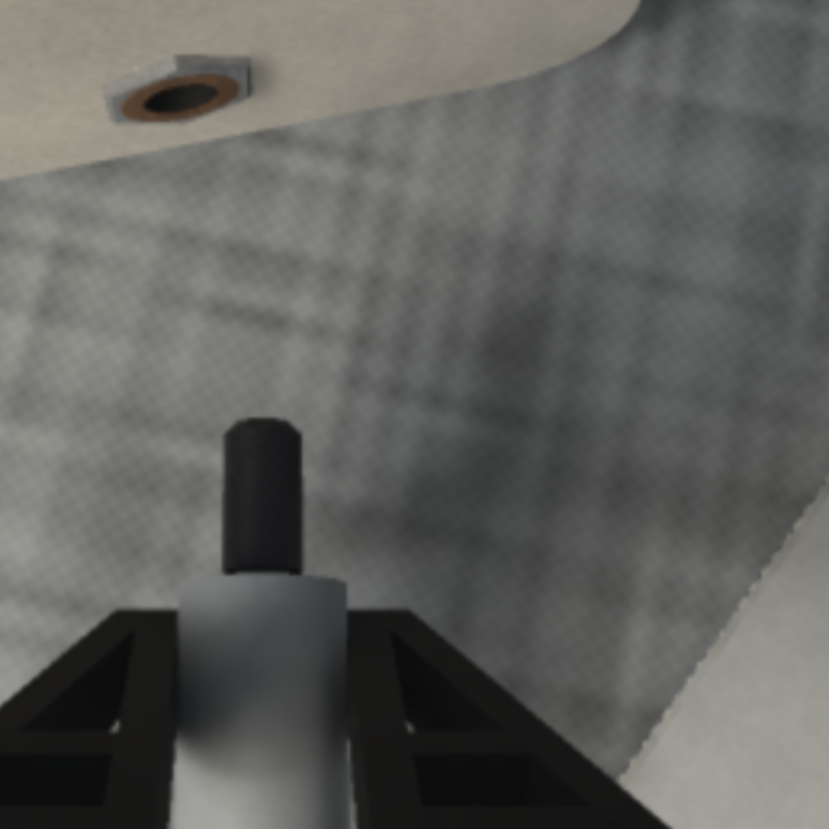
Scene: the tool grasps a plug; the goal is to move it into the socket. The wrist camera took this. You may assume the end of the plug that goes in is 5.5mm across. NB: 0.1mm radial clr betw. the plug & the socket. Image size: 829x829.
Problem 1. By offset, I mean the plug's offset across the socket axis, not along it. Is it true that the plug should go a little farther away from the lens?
Yes
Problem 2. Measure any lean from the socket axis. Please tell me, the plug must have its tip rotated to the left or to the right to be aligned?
To the left.
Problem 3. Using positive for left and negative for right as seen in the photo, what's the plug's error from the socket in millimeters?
-1.1 mm
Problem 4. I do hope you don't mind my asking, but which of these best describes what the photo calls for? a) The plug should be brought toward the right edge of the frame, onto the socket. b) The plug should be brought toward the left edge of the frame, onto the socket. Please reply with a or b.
b
